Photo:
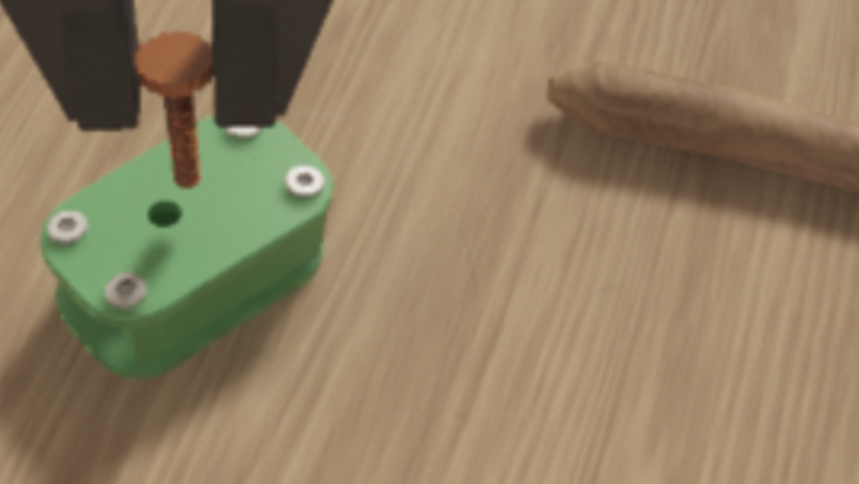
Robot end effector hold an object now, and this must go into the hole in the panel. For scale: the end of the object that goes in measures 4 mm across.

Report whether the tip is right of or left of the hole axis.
Right
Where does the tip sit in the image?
(187, 179)
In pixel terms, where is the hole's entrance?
(164, 213)
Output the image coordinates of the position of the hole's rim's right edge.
(182, 212)
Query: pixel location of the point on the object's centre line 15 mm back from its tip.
(180, 112)
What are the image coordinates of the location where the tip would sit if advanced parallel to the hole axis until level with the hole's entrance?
(188, 208)
